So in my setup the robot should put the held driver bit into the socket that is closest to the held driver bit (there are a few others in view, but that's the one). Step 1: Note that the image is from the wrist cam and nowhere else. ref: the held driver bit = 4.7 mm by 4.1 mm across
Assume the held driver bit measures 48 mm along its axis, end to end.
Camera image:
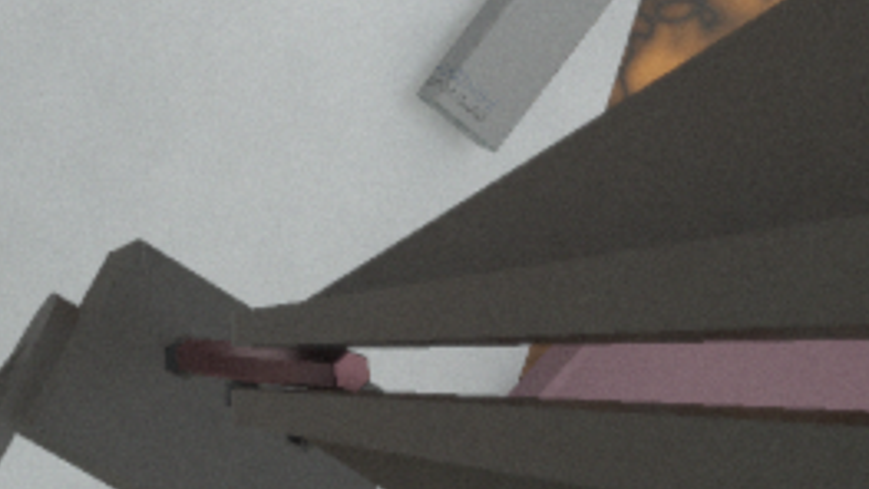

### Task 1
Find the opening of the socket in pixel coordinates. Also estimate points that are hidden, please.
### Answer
(183, 357)

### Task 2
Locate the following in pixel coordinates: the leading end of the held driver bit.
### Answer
(191, 356)

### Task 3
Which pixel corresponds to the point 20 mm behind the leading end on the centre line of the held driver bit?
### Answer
(249, 361)

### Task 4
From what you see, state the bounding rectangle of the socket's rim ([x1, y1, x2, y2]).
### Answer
[166, 338, 200, 376]

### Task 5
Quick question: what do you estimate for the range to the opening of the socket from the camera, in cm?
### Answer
22.1 cm

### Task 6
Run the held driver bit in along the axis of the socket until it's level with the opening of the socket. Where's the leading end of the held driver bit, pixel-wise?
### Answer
(184, 357)

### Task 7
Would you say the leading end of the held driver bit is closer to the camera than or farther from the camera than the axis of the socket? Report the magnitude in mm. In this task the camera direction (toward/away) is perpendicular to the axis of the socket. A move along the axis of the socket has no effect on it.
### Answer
0.1 mm farther

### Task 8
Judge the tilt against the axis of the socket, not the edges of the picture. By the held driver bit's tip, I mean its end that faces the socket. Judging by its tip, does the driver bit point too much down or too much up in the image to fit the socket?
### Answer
up

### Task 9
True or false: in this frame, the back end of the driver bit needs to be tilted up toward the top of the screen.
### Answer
True

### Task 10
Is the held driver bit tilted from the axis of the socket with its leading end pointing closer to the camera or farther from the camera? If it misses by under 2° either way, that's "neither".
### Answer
neither

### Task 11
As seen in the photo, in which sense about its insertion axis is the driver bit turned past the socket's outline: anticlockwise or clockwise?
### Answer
anticlockwise

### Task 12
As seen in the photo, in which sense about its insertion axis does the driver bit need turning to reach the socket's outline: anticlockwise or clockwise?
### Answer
clockwise

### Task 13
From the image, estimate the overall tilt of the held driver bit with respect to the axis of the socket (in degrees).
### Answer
6
